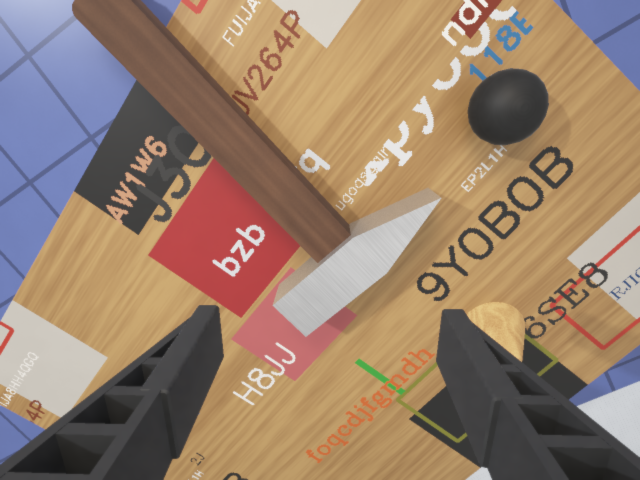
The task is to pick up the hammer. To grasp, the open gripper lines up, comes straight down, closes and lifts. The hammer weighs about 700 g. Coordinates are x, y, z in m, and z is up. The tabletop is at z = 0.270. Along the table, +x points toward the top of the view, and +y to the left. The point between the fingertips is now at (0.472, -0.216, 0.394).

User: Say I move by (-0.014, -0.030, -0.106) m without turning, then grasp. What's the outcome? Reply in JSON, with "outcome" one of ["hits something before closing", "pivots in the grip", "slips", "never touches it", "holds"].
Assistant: {"outcome": "hits something before closing"}

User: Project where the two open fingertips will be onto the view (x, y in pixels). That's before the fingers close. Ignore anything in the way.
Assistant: (320, 256) and (437, 257)

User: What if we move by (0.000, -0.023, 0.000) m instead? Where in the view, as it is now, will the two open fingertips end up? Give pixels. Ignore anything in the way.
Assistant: (290, 333) and (509, 337)

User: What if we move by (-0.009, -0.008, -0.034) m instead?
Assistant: (265, 305) and (434, 308)

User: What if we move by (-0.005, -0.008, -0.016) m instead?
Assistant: (255, 321) and (446, 324)

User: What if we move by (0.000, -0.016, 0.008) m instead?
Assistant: (265, 347) and (497, 351)
